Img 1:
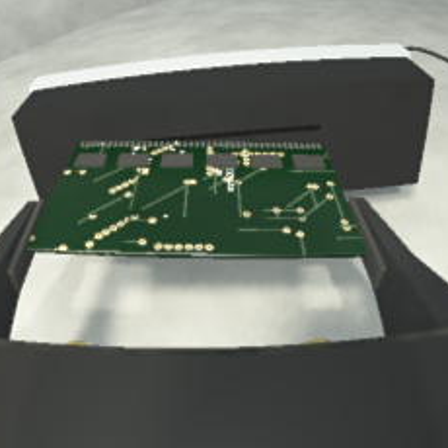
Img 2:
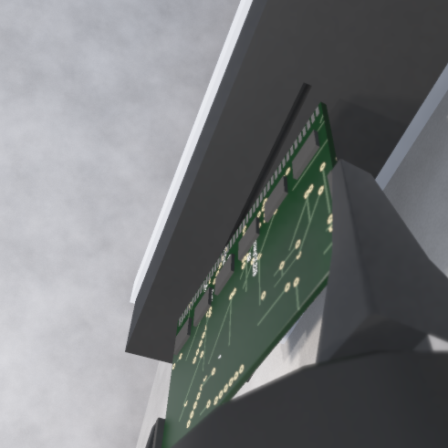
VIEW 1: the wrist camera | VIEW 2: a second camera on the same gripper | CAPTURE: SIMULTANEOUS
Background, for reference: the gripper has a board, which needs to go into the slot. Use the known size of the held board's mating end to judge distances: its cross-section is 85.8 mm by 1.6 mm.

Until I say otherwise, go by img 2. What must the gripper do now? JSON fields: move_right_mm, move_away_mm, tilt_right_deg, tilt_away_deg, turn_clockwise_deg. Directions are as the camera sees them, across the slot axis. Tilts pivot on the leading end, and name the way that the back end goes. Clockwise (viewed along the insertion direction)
{"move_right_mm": 0.3, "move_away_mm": 0.1, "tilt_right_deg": 0, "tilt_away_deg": -1, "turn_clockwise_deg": -6}
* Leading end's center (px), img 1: (200, 143)
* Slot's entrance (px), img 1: (200, 137)
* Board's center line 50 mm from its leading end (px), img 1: (195, 241)
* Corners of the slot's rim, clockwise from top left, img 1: (85, 146), (316, 124), (316, 130), (87, 151)
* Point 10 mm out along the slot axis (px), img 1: (200, 151)
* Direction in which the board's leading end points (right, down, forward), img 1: [0.04, -0.57, 0.82]
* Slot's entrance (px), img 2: (242, 218)
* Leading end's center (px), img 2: (241, 227)
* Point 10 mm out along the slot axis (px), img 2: (242, 239)
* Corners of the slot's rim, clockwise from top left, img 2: (301, 87), (309, 90), (198, 315), (192, 314)
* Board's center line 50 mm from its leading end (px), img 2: (237, 367)
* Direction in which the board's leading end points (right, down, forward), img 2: [-0.03, -0.67, 0.74]
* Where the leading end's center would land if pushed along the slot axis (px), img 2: (241, 217)
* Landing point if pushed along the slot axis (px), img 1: (199, 136)
